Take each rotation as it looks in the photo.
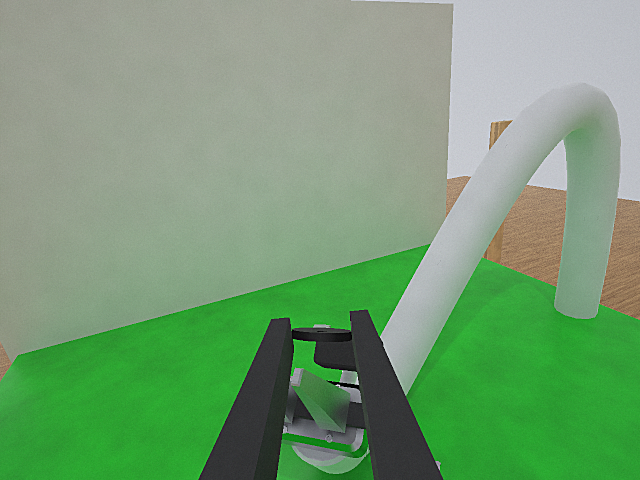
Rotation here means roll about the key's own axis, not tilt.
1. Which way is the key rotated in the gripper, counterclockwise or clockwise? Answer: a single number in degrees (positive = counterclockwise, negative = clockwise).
-8
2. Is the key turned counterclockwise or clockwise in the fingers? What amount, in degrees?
Clockwise, 8°
